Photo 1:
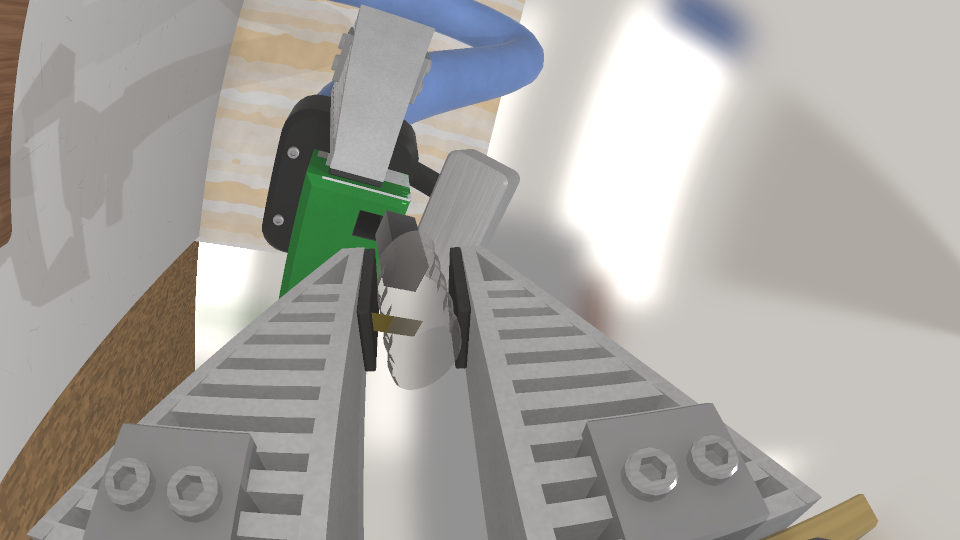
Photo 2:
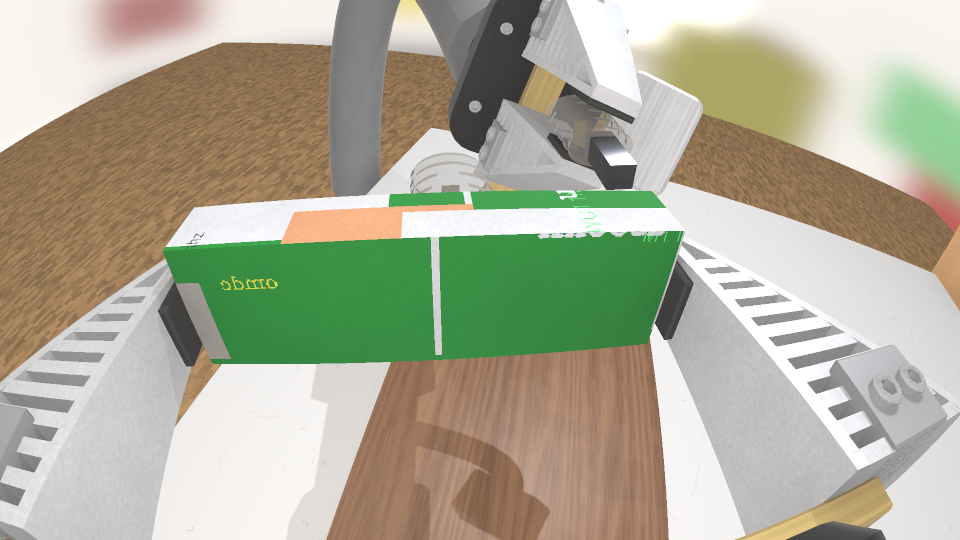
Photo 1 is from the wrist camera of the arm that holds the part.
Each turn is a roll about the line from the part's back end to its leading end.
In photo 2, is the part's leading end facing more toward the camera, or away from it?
Toward

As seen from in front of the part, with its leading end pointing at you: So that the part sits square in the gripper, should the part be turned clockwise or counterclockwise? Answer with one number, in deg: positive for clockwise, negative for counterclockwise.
23.5

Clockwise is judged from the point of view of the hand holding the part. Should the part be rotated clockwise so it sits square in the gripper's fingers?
No
